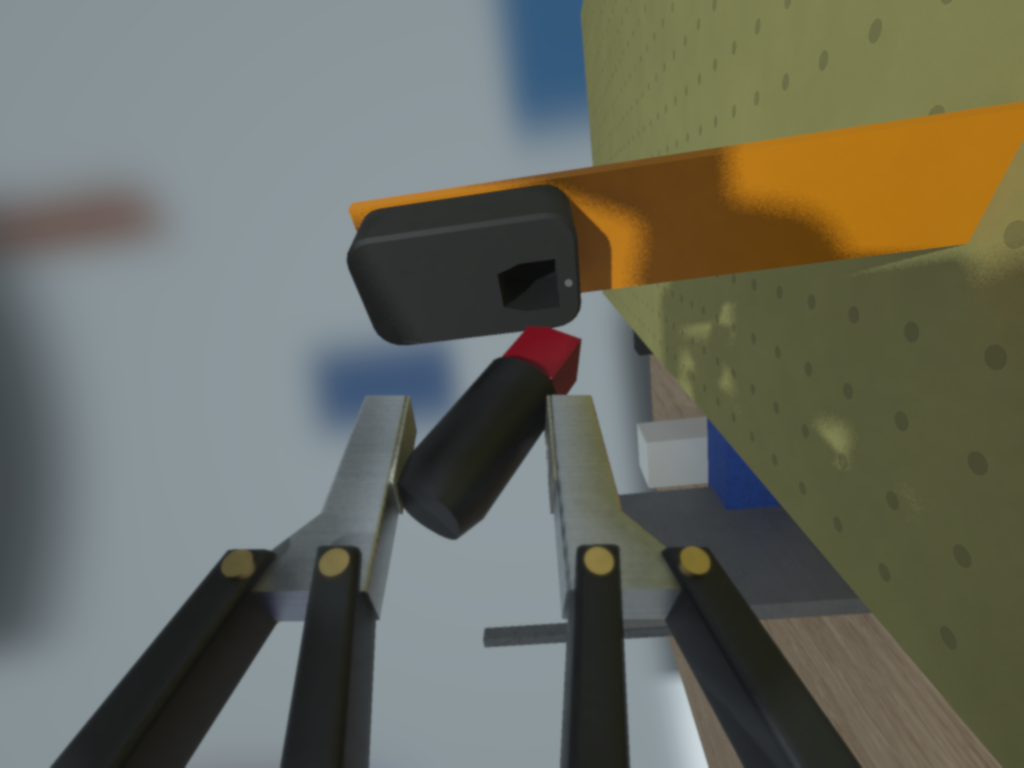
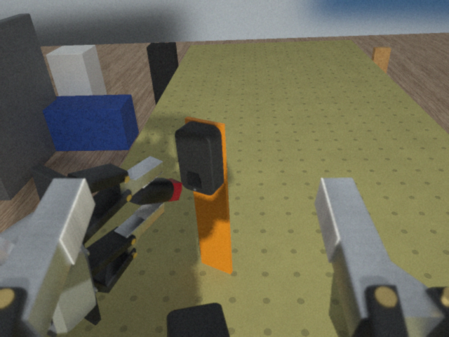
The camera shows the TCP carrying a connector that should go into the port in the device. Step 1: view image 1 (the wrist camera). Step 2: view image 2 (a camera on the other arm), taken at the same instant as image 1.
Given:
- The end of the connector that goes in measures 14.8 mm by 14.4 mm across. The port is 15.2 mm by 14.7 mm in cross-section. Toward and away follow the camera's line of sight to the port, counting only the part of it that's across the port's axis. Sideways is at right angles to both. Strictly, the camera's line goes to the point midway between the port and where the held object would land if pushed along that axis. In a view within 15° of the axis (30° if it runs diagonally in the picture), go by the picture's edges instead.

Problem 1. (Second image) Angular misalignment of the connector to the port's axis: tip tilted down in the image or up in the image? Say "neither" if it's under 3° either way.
Down
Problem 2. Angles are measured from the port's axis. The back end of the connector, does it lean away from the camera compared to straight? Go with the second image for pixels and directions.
No
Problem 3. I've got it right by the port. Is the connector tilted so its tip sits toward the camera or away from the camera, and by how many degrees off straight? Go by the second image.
Tip away from the camera, 25°
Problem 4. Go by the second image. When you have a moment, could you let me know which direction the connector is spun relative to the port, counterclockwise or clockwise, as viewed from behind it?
Clockwise
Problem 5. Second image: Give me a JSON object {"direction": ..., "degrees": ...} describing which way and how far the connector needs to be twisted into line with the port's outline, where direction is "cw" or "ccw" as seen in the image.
{"direction": "ccw", "degrees": 9}
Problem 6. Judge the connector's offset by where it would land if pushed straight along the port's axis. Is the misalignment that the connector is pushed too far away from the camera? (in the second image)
Yes
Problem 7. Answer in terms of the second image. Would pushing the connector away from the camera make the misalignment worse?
Yes
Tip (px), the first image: (553, 350)
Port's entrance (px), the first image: (529, 287)
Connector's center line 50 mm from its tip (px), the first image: (437, 498)
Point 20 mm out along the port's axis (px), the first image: (531, 334)
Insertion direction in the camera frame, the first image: [-0.01, -0.69, 0.72]
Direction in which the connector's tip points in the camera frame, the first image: [0.51, -0.62, 0.60]
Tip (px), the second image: (174, 188)
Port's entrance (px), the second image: (193, 179)
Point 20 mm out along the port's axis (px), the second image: (180, 192)
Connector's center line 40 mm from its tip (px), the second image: (145, 191)
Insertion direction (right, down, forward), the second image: [0.48, -0.49, 0.73]
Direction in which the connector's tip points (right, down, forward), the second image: [0.41, 0.00, 0.91]
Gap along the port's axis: 13.1 mm
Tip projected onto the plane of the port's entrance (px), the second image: (183, 180)
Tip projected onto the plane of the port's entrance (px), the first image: (550, 319)
